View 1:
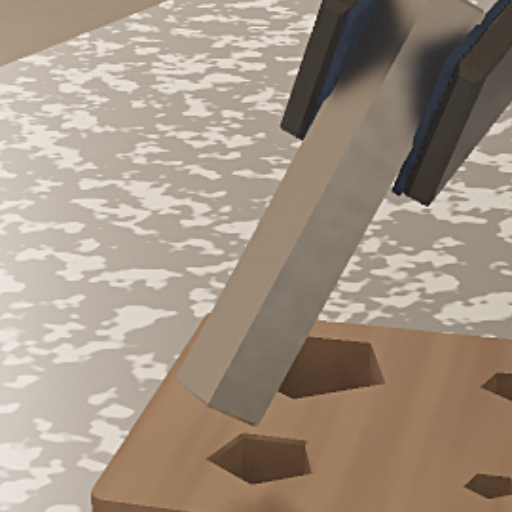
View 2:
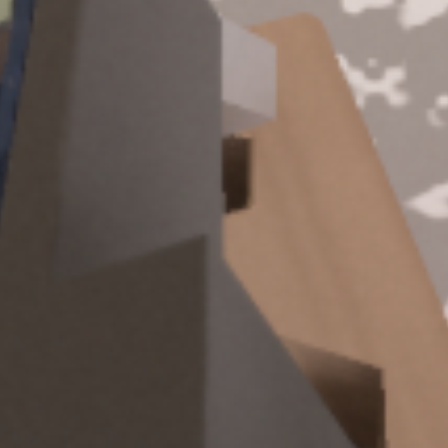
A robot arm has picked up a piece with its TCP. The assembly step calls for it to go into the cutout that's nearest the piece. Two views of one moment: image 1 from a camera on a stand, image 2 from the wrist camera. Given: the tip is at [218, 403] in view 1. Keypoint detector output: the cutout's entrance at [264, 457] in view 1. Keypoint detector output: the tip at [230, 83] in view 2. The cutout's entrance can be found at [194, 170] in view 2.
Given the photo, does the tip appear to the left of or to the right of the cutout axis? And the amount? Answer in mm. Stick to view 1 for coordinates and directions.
6.4 mm left
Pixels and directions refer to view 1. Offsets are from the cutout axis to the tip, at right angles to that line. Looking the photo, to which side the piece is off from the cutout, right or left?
Left
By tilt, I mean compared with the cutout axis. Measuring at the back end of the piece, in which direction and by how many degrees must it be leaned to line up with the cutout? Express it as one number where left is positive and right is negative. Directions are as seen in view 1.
+27°
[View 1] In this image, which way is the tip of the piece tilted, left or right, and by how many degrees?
Left, 27 degrees
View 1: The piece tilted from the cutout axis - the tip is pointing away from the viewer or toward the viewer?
toward
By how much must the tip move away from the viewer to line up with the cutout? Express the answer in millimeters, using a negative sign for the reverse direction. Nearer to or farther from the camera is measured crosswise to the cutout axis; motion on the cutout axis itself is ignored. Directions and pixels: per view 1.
2.4
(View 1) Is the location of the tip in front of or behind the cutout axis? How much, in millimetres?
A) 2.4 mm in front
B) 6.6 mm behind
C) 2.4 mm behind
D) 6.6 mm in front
A
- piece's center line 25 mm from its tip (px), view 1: [309, 237]
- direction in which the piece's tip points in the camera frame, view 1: [-0.45, 0.86, 0.25]
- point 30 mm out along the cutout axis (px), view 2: [173, 6]
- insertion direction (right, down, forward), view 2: [0.06, 0.66, 0.75]
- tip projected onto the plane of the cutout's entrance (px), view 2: [233, 130]
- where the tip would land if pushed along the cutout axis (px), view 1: [217, 464]
